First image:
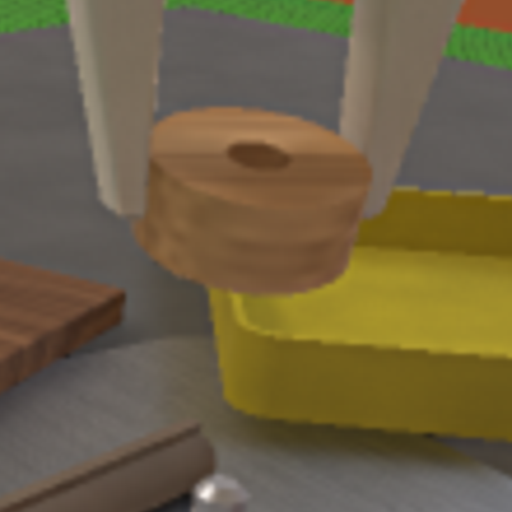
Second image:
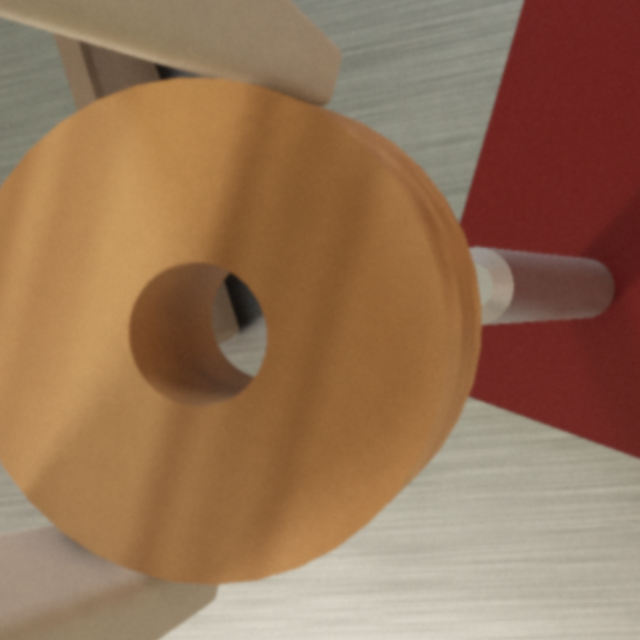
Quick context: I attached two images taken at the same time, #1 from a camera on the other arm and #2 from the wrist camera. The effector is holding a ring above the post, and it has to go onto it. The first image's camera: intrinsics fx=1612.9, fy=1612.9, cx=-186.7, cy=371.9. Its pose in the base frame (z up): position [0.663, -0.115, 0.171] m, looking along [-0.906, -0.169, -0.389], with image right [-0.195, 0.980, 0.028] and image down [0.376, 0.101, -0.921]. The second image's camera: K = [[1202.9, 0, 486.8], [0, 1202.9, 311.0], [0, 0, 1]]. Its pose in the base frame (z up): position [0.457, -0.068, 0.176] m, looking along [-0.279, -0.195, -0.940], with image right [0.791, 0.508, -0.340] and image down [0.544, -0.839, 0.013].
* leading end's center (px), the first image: (239, 239)
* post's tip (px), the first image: (222, 482)
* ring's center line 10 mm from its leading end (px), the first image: (252, 181)
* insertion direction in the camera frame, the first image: [-0.03, 0.92, 0.39]
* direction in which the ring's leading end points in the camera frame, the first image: [-0.05, 0.82, 0.57]
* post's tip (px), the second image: (471, 286)
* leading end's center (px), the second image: (270, 318)
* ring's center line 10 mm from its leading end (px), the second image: (222, 329)
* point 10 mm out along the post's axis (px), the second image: (436, 285)
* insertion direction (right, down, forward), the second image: [0.34, -0.01, 0.94]
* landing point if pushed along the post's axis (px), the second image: (465, 311)
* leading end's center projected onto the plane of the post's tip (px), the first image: (205, 483)
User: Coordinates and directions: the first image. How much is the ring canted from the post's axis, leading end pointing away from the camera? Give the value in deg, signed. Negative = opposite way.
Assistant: +11
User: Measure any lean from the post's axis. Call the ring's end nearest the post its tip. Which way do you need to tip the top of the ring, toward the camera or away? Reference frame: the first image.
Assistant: away
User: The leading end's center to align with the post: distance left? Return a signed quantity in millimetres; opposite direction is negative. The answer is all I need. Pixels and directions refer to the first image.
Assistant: -3
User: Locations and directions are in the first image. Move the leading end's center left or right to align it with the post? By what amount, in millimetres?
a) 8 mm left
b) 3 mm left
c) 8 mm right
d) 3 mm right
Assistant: d
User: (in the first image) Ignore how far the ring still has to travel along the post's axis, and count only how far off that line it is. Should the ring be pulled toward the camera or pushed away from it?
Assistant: pushed
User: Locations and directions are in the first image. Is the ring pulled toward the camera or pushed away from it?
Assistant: pulled
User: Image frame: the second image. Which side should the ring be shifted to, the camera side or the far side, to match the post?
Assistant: The camera side, 1 mm.
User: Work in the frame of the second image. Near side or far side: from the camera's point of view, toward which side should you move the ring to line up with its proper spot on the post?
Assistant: Near side
